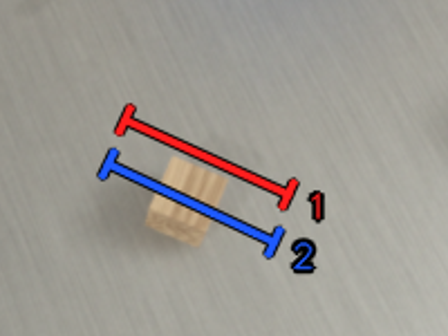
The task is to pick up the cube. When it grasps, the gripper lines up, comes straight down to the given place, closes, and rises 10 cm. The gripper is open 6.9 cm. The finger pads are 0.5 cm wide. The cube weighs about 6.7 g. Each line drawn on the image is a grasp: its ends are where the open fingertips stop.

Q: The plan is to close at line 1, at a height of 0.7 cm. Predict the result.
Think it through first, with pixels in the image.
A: Open fingertips: (125, 119) and (288, 194)
Way in: clear.
Between the pads: nothing. They close 0.8 cm to the side of it.
Answer: The fingers miss it, and close on air.
